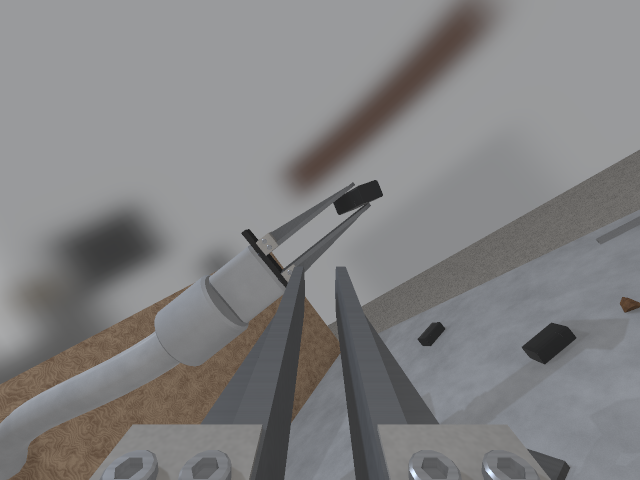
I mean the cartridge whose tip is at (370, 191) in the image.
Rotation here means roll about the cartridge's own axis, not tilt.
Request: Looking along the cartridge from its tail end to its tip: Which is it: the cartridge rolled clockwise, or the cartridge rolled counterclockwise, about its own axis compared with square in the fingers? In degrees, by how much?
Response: counterclockwise, 16.0°
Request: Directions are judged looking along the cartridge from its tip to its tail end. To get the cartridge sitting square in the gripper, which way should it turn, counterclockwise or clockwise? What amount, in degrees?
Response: counterclockwise, 16.0°
